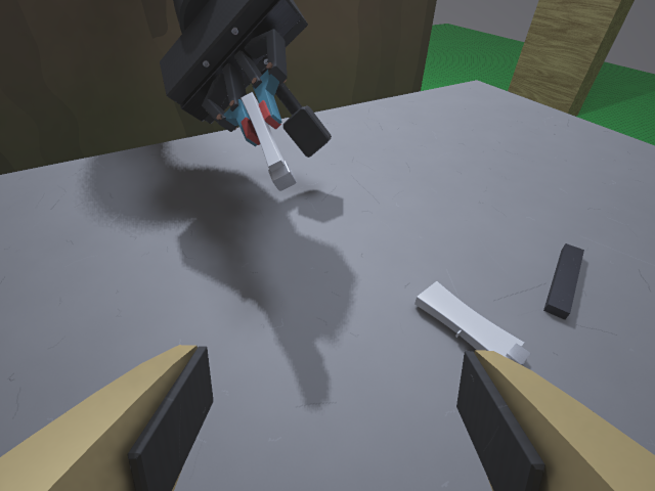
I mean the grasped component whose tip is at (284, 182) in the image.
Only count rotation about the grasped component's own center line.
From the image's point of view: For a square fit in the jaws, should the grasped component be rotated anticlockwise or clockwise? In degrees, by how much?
Anticlockwise, 20 deg

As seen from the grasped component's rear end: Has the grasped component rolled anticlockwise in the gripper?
Yes

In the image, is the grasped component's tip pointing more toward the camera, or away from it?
Toward

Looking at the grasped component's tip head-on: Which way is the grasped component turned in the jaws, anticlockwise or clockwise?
Clockwise
